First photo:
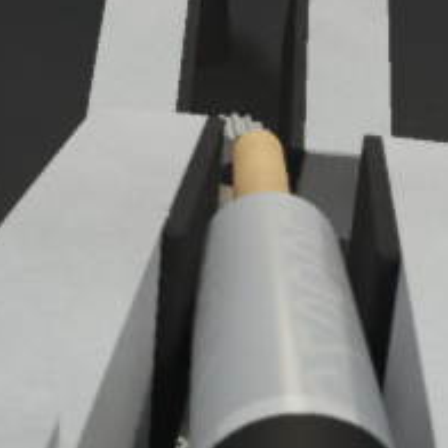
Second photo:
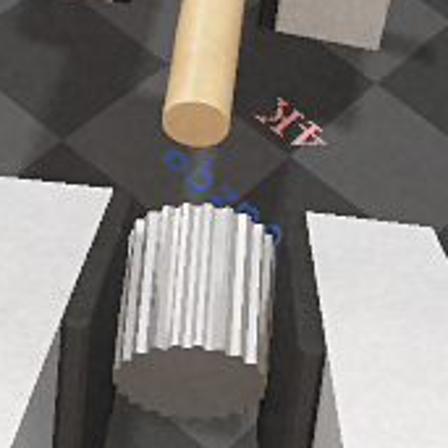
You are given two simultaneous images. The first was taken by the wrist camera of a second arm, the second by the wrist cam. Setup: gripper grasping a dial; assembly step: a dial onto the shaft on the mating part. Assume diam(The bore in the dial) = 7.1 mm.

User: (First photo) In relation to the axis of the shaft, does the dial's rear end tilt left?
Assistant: yes
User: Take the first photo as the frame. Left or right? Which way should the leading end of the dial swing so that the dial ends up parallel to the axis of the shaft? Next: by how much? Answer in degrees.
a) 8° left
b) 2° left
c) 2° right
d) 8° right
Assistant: b
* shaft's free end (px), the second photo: (195, 124)
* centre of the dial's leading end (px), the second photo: (200, 246)
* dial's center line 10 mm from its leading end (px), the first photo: (233, 169)
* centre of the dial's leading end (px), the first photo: (236, 185)
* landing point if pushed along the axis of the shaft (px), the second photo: (209, 173)
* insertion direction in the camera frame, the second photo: [0.03, -0.84, 0.54]
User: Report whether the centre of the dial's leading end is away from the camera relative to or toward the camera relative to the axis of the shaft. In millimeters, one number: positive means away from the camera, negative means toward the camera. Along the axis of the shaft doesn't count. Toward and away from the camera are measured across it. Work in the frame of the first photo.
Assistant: 6.9
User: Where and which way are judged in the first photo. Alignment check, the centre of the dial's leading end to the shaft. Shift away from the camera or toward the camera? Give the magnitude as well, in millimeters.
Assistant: 6.9 mm toward
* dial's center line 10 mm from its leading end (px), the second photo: (194, 333)
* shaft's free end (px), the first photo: (257, 154)
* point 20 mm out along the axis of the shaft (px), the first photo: (254, 119)
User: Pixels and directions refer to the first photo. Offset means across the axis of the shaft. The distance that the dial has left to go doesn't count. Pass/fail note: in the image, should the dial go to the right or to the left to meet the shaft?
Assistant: To the right
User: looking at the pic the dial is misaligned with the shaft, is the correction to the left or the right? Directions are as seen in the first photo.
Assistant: to the right
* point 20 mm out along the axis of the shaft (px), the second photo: (173, 289)
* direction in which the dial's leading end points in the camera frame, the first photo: [0.20, 0.30, -0.93]
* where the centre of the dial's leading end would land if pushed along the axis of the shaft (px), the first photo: (237, 205)
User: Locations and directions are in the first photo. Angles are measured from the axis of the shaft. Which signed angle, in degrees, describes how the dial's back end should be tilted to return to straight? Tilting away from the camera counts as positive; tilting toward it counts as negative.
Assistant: -2°
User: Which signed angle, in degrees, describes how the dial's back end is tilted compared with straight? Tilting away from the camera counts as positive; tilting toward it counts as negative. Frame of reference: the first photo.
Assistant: +2°
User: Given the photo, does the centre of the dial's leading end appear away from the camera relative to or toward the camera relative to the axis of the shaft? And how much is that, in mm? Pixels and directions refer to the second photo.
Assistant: 7.3 mm away
